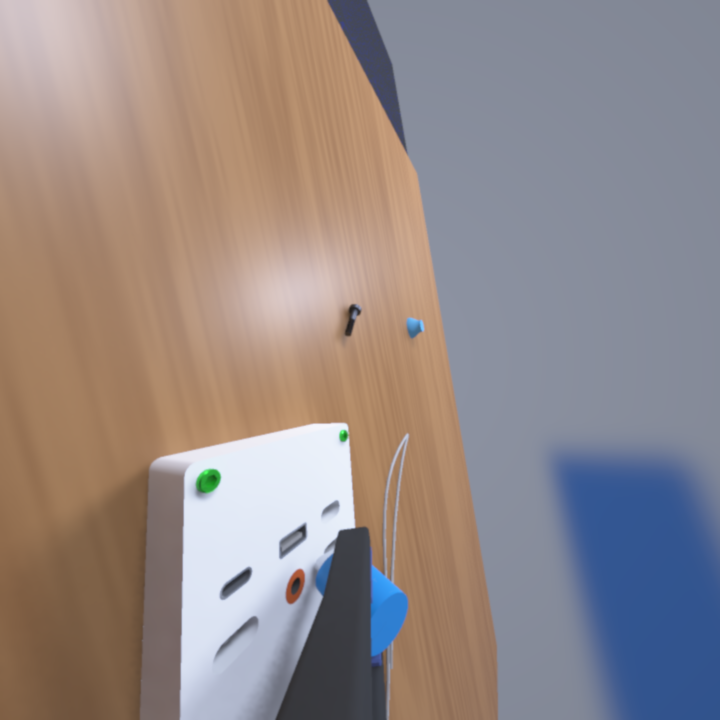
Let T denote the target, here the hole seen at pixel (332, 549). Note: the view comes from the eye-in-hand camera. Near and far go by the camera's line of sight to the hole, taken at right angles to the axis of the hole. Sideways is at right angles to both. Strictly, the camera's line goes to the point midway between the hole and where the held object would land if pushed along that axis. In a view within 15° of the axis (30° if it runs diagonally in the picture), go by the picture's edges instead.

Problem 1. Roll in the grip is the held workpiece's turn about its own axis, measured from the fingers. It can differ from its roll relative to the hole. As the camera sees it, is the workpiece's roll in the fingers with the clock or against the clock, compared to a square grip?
with the clock

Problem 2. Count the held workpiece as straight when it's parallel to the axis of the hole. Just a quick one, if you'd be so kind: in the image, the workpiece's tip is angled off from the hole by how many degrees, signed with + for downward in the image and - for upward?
-17°

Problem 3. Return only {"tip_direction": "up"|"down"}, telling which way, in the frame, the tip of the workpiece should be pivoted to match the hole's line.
{"tip_direction": "down"}

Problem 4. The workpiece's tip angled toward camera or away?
away

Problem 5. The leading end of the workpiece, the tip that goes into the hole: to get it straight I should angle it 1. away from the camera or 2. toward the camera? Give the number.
2

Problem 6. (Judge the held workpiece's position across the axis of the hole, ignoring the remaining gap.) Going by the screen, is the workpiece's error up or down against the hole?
The error is down on the screen.

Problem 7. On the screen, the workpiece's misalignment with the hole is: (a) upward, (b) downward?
(b) downward

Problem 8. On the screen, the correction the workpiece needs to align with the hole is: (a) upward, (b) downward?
(a) upward

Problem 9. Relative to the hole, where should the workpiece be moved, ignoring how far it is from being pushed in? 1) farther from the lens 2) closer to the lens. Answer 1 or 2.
1

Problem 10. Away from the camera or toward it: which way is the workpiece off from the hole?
toward
